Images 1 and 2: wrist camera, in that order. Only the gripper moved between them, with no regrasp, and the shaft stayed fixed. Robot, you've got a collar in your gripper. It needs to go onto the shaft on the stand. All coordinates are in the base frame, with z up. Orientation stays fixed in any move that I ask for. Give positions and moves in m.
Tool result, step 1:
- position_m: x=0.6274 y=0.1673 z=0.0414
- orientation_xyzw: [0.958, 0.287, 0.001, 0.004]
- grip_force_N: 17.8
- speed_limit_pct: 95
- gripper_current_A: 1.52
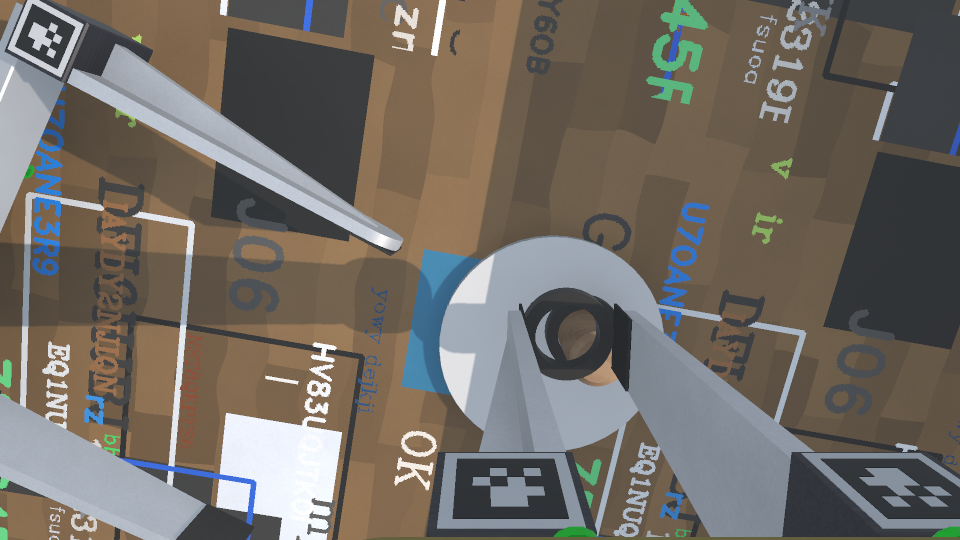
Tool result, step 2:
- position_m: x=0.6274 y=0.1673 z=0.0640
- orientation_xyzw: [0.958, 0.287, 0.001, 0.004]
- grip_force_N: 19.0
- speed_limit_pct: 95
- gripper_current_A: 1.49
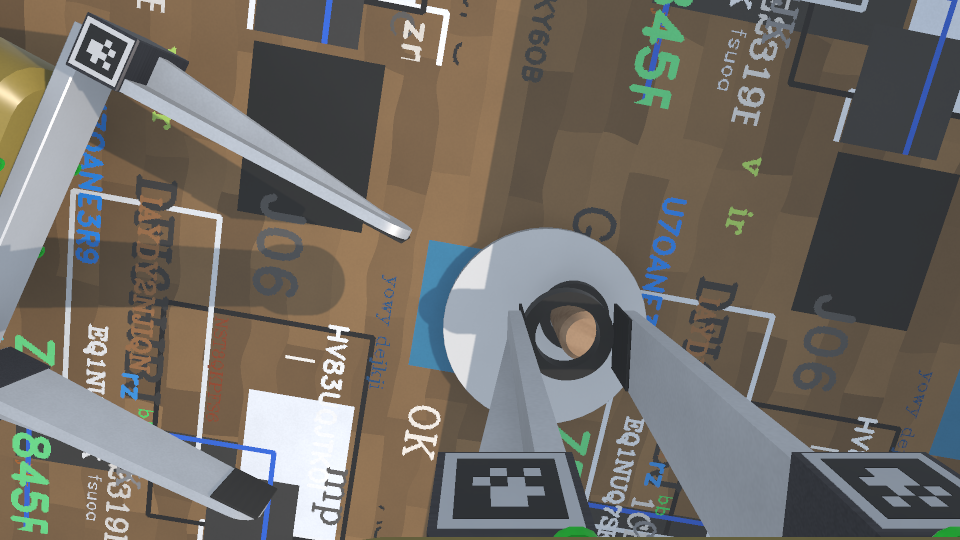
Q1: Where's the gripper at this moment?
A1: x=0.6274 y=0.1673 z=0.0640

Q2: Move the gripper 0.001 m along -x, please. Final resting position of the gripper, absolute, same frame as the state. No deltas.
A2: x=0.6264 y=0.1673 z=0.0640
